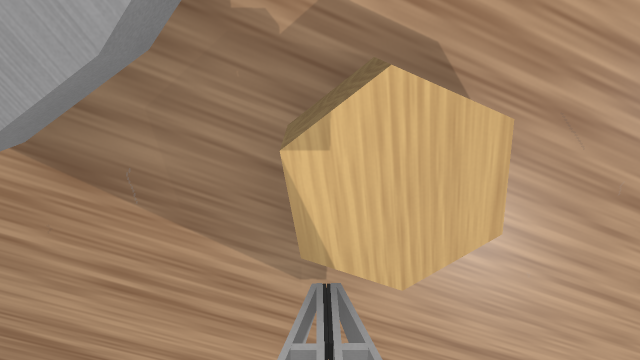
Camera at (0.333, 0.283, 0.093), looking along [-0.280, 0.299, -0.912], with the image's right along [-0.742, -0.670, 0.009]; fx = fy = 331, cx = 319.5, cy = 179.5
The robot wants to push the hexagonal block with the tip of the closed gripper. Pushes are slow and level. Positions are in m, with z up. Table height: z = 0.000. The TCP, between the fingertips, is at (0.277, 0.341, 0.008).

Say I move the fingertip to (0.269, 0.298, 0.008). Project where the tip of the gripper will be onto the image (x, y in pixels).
(441, 225)

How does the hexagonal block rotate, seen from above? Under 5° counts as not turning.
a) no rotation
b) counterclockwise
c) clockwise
b

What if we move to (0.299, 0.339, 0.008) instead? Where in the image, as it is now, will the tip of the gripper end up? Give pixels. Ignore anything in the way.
(278, 256)
